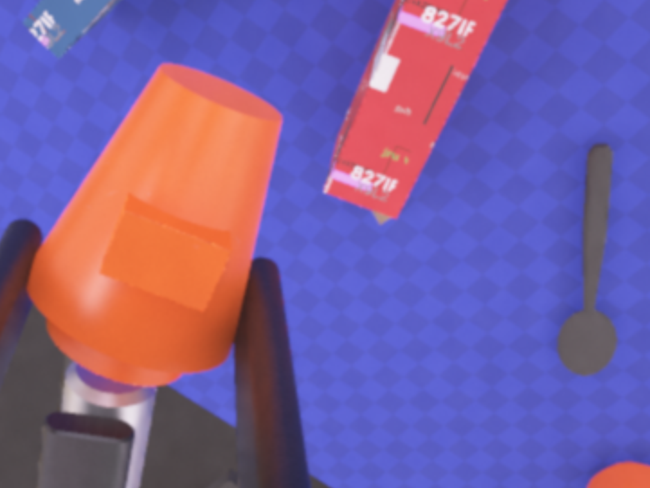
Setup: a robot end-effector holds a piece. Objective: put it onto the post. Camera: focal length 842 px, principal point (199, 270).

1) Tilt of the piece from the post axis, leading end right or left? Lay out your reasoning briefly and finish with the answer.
Leading end at (116, 341)
50 mm back along its center line: (208, 123)
If it were straight, that would be at (150, 112)
The difference has a component of 59.6 px right
At about 5.42 px/mm, that's 59.6 / 5.42 = 11.0 mm
Its back end leans asin(11.0 / 50) = 13° that way, so its leading end points left
=> left
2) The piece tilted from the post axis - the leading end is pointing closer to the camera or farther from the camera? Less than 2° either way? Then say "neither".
closer
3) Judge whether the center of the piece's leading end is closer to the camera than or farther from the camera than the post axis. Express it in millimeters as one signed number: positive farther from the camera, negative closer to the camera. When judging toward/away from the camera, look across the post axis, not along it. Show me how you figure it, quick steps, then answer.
Leading end at (116, 341), post at (112, 371)
Gap along the axis ≈ 12.1 mm
Pushed straight on, it lands at (109, 388)
Its miss has a component of 16.9 px closer to the camera
Scale that way ≈ 2.66 px/mm
Offset = 16.9 / 2.66 = 6.4 mm
=> -6.4
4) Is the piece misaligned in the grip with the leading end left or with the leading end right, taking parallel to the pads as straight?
left
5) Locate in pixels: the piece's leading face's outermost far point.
(120, 308)
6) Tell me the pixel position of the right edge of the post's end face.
(149, 376)
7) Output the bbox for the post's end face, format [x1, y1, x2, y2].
[75, 351, 149, 393]
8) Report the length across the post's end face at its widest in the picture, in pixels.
74
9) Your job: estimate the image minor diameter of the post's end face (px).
42
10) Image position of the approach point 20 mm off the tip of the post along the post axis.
(124, 294)
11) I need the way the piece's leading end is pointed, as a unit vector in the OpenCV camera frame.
[-0.38, 0.85, 0.37]
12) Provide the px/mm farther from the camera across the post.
2.6
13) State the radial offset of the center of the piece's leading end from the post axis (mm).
6.3
